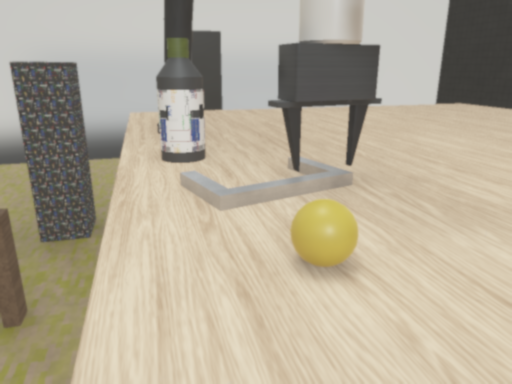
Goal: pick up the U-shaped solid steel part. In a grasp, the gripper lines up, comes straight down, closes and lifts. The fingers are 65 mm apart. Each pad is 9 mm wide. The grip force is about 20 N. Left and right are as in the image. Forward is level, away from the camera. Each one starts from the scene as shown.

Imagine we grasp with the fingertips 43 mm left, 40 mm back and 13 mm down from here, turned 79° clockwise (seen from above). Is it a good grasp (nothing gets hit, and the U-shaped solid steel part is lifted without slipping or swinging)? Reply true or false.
true

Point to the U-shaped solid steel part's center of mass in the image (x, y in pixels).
(274, 182)

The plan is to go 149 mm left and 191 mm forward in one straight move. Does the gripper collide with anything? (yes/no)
yes

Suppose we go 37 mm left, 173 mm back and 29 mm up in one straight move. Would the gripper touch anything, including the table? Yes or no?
No

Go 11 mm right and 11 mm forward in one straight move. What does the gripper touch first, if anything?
Nothing

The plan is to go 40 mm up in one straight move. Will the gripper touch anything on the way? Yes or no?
No
